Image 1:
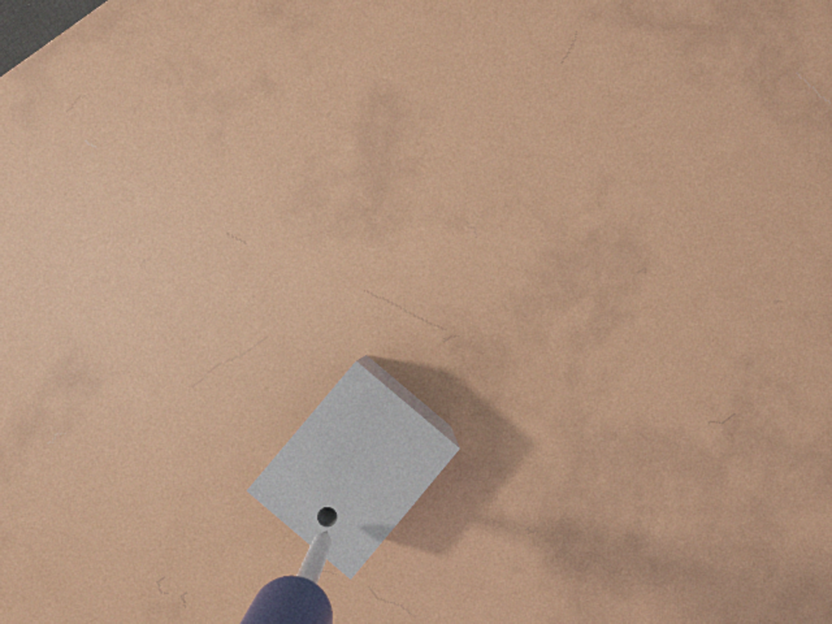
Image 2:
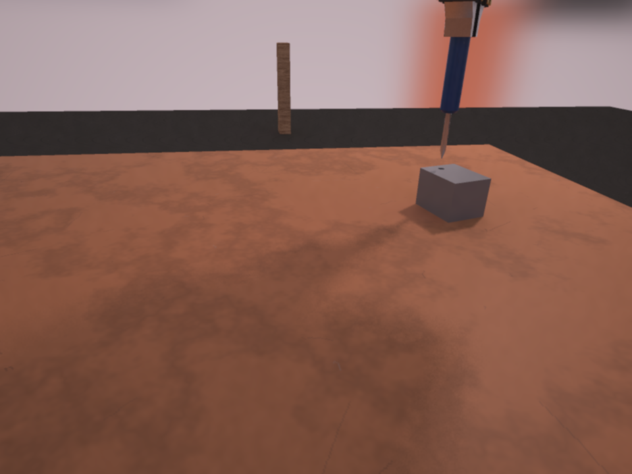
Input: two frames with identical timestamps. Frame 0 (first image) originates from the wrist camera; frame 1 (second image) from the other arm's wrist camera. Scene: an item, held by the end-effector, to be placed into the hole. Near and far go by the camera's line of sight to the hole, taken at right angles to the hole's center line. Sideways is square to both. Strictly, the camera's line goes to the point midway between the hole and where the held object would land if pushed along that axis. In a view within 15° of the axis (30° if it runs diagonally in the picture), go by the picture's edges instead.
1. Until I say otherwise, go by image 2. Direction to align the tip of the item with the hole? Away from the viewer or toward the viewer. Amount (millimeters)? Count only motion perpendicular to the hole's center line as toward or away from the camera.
Away, 1 mm
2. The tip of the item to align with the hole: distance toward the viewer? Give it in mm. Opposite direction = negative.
-1
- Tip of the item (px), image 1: (326, 532)
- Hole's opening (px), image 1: (327, 516)
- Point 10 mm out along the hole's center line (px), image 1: (320, 533)
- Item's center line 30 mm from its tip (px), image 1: (297, 602)
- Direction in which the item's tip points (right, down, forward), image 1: [-0.01, 0.03, 1.00]
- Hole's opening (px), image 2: (441, 168)
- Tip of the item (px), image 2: (441, 158)
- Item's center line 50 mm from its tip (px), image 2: (452, 86)
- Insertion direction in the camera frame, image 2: [-0.02, 0.90, 0.44]
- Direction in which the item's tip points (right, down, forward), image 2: [-0.02, 0.90, 0.44]
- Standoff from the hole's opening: 8 mm
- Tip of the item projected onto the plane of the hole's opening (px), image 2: (440, 168)
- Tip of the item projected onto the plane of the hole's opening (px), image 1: (331, 519)
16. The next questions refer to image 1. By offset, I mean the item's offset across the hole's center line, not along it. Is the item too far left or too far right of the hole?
right
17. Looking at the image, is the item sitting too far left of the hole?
No
